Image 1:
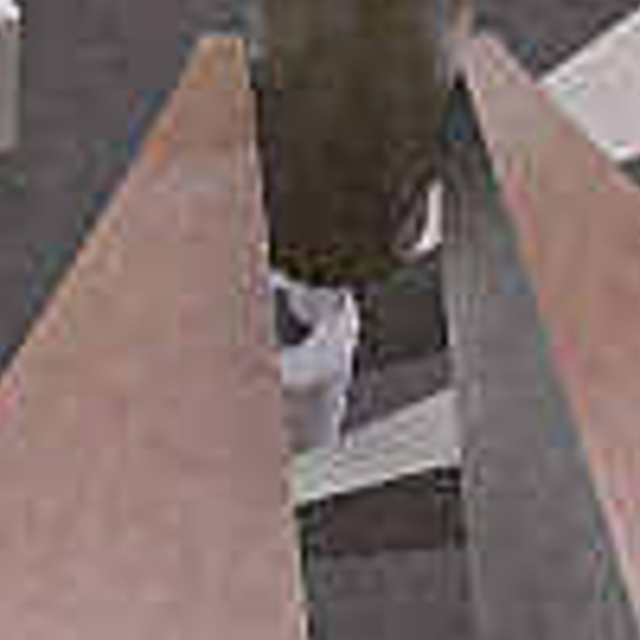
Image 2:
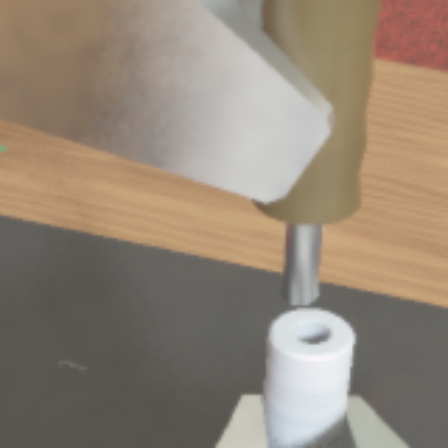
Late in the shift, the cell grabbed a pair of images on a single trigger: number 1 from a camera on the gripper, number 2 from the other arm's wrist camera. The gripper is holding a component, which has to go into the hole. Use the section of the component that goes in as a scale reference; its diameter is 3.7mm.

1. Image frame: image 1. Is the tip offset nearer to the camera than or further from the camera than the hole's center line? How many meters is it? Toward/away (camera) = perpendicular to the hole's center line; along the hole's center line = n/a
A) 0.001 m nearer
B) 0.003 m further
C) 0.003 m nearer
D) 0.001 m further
A
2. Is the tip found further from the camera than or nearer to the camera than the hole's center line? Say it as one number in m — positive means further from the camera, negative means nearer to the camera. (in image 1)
-0.001
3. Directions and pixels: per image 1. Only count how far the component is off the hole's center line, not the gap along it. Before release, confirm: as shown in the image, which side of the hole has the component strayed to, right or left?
Right
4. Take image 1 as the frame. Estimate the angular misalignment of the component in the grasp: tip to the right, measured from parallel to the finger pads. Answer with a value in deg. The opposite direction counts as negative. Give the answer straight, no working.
-1
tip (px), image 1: (316, 295)
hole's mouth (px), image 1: (280, 317)
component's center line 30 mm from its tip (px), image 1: (359, 28)
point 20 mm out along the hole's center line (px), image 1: (298, 155)
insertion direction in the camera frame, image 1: [0.01, 0.48, 0.88]
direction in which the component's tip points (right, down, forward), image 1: [0.00, 0.47, 0.88]
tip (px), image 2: (299, 295)
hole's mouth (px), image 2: (311, 331)
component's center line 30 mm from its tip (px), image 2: (318, 18)
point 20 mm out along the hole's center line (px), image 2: (327, 167)
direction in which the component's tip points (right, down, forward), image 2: [-0.01, 0.76, 0.65]
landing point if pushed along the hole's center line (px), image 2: (295, 338)
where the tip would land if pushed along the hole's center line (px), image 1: (310, 336)
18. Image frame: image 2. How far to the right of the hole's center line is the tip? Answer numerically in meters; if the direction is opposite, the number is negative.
-0.002
